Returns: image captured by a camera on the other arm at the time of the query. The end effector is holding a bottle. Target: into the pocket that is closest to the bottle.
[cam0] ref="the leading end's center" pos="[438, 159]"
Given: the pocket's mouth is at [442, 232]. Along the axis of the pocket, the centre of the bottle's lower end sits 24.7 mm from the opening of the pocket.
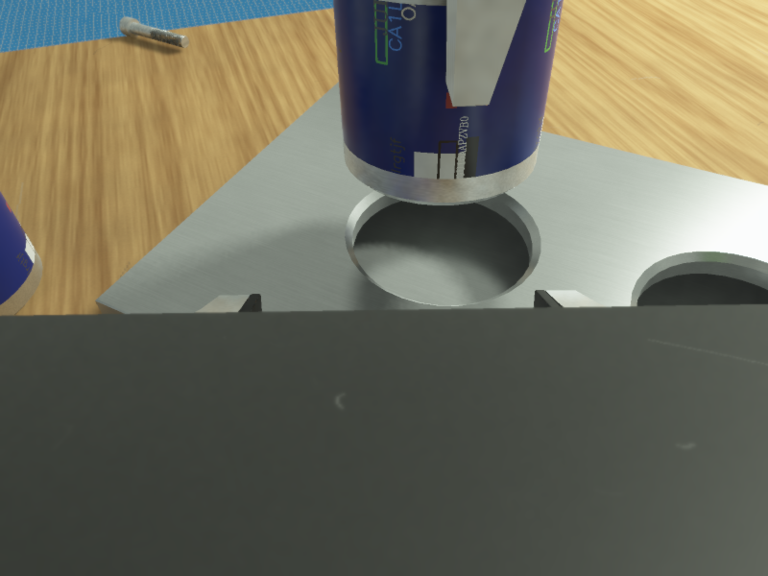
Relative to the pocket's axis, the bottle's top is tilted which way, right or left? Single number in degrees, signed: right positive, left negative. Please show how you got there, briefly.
Leading end at [438, 159]
30 mm back along its center line: [444, 34]
If it were straight, that would be at [448, 40]
The difference has a component of 5.0 px left
At about 4.67 px/mm, that's 5.0 / 4.67 = 1.1 mm
Its top leans asin(1.1 / 30) = 2° that way, so its leading end points right
Answer: -2
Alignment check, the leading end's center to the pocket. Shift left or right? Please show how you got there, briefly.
Leading end at [438, 159], pocket at [442, 232]
Gap along the axis ≈ 24.7 mm
Pushed straight in, it lands at [432, 233]
Its miss has a component of 9.9 px left
Scale that way ≈ 3.56 px/mm
Offset = 9.9 / 3.56 = 2.8 mm
Answer: Right
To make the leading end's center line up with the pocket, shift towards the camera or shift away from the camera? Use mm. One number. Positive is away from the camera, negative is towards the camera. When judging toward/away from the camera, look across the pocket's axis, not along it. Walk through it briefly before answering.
Leading end at [438, 159], pocket at [442, 232]
Gap along the axis ≈ 24.7 mm
Pushed straight in, it lands at [432, 233]
Its miss has a component of 1.3 px towards the camera
Scale that way ≈ 2.35 px/mm
Offset = 1.3 / 2.35 = 0.6 mm
Answer: 0.6
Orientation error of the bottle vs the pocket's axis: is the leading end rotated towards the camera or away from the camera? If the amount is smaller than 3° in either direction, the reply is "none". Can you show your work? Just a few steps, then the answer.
If it were straight, the bottle would be seen about 56° from end-on
It's seen about 62° from end-on
Its top leans 62 - 56 = 6° away from the camera, so its leading end points towards the camera
Answer: Towards
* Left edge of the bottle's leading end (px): [354, 155]
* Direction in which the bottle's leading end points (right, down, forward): [0.02, 0.76, 0.65]
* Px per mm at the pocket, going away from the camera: 2.3
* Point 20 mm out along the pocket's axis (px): [448, 174]
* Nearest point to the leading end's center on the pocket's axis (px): [449, 158]
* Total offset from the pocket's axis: 2.8 mm
